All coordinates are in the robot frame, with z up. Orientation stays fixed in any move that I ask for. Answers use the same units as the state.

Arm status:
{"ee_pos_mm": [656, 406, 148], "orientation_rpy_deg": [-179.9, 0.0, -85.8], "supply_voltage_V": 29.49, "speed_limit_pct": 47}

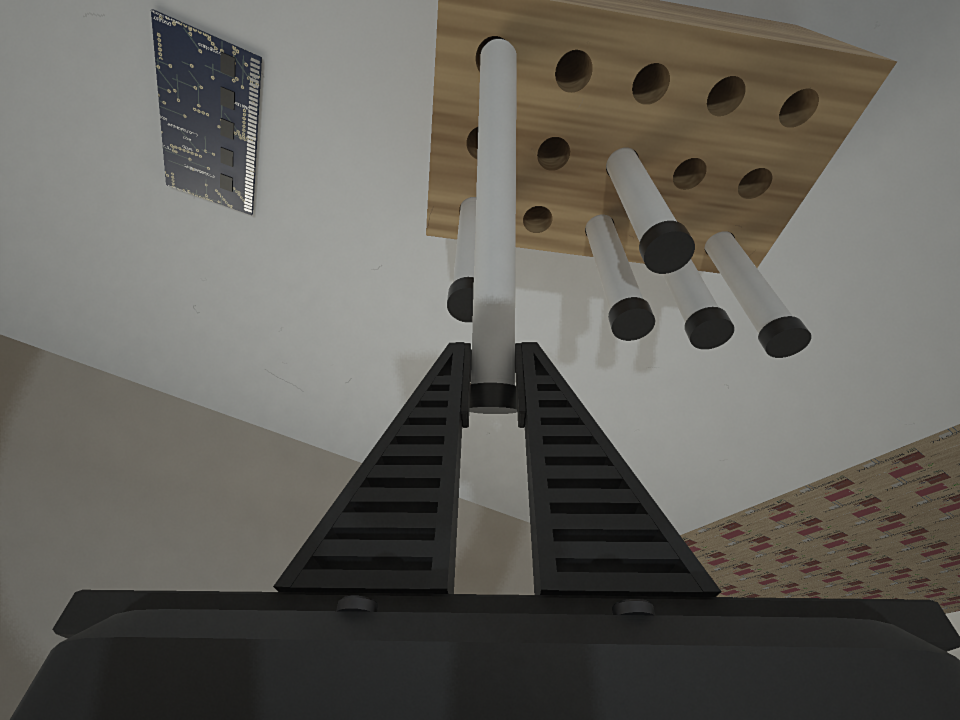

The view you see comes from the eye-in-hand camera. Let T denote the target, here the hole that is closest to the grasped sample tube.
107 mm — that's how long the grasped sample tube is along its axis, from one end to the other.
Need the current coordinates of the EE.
[656, 406, 148]
